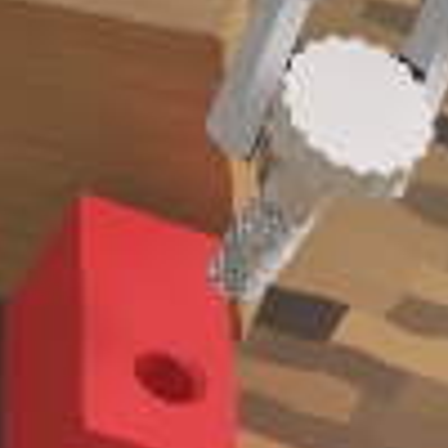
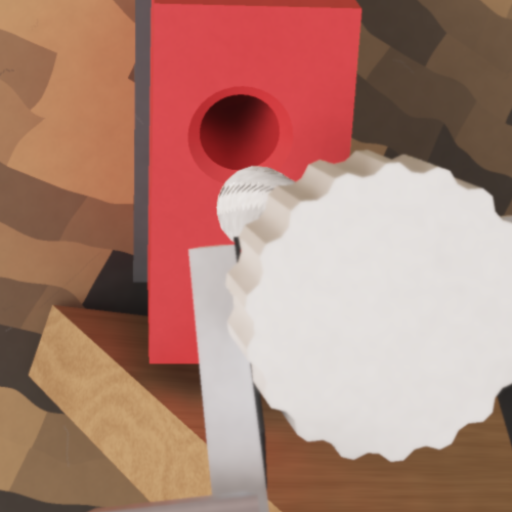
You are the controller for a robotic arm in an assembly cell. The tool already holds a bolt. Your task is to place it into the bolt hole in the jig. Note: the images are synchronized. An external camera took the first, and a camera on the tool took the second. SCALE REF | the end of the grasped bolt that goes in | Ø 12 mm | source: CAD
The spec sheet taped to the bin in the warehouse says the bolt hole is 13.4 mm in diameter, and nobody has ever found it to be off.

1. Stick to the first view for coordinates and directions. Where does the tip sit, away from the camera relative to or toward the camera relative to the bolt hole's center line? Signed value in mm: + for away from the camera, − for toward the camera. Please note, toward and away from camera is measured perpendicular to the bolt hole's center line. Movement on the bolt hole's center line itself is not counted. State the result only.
0.1
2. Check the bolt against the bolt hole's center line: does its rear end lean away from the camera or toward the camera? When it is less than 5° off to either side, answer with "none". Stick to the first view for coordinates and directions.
Toward
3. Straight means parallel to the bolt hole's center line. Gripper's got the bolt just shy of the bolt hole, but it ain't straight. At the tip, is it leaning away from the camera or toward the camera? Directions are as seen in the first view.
Away
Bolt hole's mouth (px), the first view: [168, 371]
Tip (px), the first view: [236, 276]
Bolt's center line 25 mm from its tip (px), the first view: [284, 209]
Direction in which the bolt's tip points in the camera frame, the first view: [-0.42, 0.47, 0.77]
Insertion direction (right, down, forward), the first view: [-0.51, 0.63, 0.59]
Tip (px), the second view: [256, 206]
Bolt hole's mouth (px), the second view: [240, 136]
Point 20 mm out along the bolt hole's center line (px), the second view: [251, 182]
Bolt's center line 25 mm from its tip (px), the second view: [300, 240]
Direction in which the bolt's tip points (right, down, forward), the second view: [-0.22, -0.15, 0.96]
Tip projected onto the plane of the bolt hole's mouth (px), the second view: [240, 137]
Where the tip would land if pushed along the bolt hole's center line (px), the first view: [168, 370]
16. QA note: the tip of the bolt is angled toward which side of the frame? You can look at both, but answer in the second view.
Left
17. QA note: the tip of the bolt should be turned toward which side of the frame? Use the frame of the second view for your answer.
Right
